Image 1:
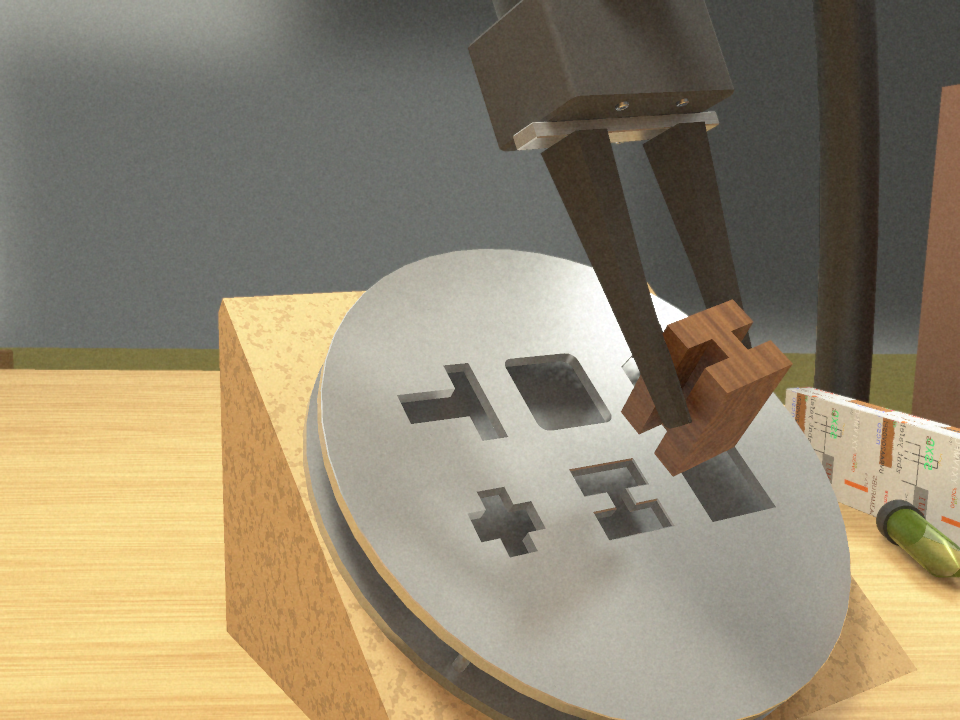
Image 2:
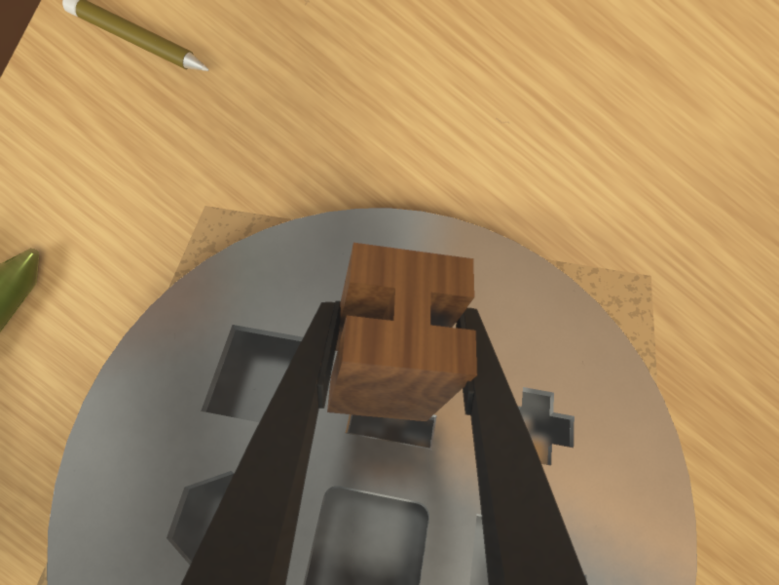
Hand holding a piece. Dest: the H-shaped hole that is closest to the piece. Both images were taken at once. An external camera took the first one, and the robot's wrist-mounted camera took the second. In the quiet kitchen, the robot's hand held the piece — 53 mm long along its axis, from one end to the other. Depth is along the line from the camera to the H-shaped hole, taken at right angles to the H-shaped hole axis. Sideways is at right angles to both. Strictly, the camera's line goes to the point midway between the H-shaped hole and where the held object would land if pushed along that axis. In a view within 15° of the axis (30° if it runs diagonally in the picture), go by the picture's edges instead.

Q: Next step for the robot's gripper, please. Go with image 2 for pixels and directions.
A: Swing the piece's back end 10° left, pivoting on its leading end. Roll it 8° clockwise, as seen from its back end. Shift the piece 6.2 mm right and 1.8 mm farther from the camera. Then guide it straight in.
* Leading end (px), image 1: (677, 429)
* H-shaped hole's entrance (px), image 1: (621, 497)
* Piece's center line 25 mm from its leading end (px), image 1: (700, 391)
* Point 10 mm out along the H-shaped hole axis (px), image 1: (632, 484)
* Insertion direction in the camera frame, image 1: [-0.37, 0.66, 0.66]
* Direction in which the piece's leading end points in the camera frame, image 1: [-0.22, 0.63, 0.74]
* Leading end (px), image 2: (380, 368)
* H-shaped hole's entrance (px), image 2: (396, 399)
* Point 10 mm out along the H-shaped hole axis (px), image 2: (396, 391)
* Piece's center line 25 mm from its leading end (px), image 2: (393, 344)
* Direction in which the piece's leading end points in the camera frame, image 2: [-0.18, 0.44, 0.88]
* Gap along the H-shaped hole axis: 42.7 mm
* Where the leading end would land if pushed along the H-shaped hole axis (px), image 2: (381, 403)
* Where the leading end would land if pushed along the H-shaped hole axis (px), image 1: (628, 490)
